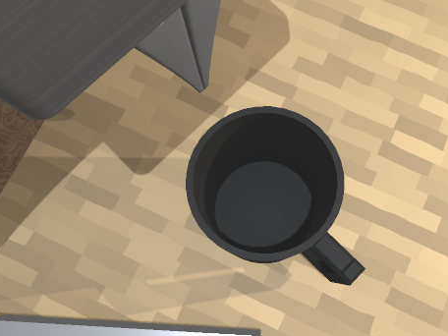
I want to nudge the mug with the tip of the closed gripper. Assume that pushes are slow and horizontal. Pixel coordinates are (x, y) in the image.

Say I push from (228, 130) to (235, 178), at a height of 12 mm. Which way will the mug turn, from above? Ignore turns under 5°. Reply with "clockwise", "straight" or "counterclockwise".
counterclockwise
